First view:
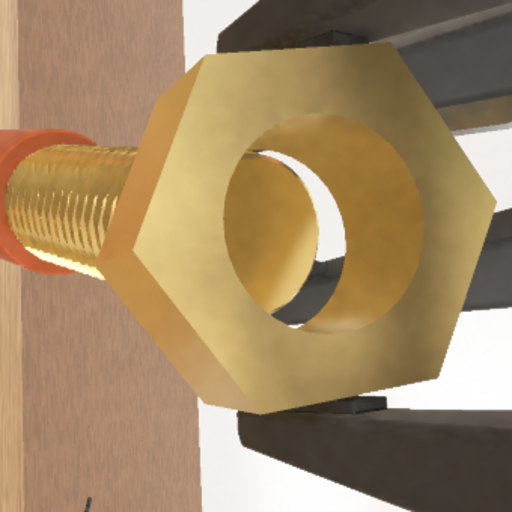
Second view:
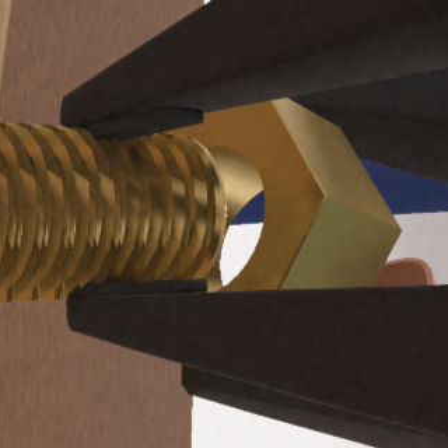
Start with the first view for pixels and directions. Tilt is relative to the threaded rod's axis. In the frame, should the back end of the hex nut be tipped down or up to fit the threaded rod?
down
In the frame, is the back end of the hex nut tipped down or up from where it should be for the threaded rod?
up
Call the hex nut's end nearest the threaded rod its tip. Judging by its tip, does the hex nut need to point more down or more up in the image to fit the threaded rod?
up
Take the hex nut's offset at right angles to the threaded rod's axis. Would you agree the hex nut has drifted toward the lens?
Yes
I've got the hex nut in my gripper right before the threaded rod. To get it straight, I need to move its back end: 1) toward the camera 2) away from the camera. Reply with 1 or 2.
2
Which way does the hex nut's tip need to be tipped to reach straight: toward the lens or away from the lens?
Toward the lens, by 12°.
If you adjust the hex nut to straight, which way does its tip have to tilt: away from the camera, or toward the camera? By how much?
Toward the camera, 12 degrees
